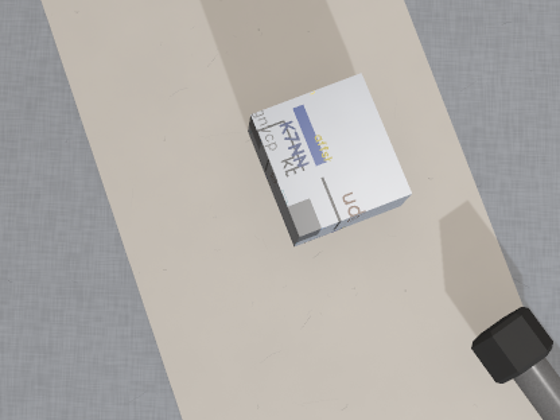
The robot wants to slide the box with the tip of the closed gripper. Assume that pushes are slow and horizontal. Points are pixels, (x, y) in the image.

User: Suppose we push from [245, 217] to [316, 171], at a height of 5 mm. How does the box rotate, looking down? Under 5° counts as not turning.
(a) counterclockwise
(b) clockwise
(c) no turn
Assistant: c
